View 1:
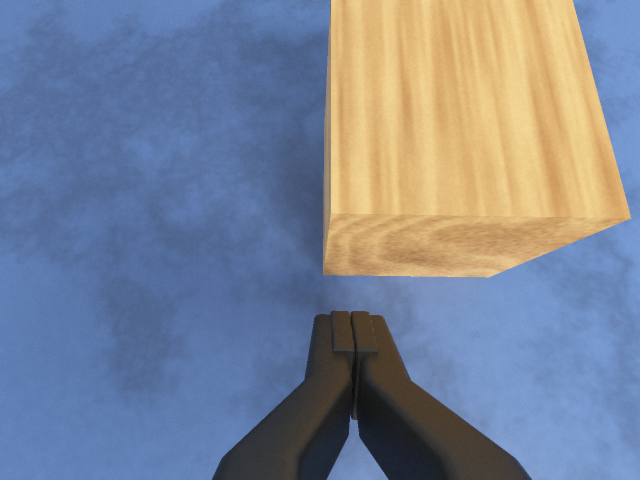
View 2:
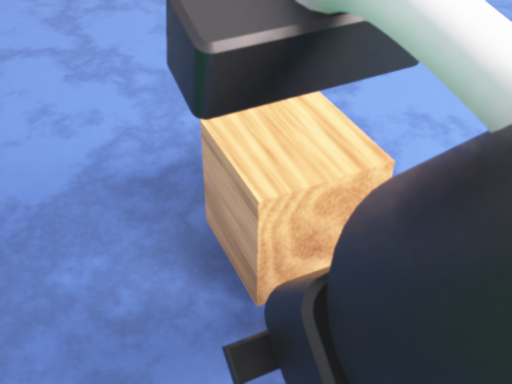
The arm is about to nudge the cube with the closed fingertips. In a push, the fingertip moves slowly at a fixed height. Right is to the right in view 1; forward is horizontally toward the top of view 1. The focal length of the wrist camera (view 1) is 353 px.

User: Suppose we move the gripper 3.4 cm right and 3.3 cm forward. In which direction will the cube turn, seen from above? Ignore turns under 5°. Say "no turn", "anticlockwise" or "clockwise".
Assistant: anticlockwise

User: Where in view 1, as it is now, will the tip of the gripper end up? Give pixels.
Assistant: [452, 237]

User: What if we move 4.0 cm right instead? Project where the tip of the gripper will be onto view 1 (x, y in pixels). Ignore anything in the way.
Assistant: [485, 344]

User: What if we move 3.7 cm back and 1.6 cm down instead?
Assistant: [345, 471]

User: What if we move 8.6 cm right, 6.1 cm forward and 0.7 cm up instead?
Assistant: [608, 148]

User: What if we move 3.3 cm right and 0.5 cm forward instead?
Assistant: [458, 327]
